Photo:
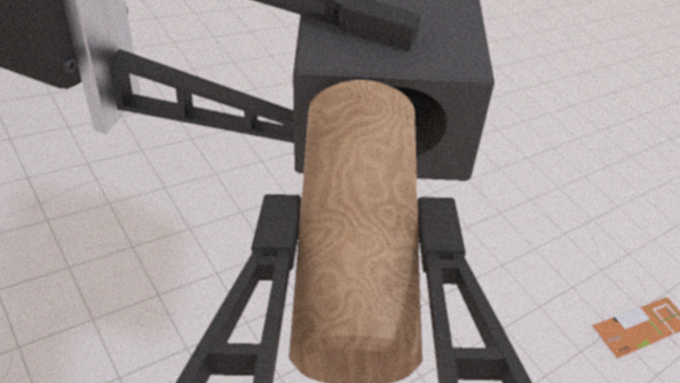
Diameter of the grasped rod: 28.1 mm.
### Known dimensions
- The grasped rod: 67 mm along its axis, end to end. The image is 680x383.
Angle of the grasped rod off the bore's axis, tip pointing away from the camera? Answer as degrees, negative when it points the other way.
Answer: -8
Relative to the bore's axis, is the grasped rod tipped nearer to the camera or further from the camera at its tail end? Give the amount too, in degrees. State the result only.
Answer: 8° further
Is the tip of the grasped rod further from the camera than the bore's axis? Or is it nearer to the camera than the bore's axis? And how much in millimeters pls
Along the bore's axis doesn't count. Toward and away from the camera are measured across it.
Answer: 10.6 mm nearer
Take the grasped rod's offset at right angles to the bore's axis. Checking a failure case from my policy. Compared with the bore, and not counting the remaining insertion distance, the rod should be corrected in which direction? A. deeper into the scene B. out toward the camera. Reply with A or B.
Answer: A
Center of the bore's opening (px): (394, 124)
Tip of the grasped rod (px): (361, 108)
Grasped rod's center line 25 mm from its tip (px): (359, 190)
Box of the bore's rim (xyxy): [341, 86, 447, 159]
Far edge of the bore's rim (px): (393, 159)
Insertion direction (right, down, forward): [0.01, -0.68, 0.73]
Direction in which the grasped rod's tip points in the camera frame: [0.02, -0.77, 0.64]
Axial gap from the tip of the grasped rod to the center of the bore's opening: 4.1 mm
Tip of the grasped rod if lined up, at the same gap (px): (394, 135)
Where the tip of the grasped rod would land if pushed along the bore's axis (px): (361, 98)
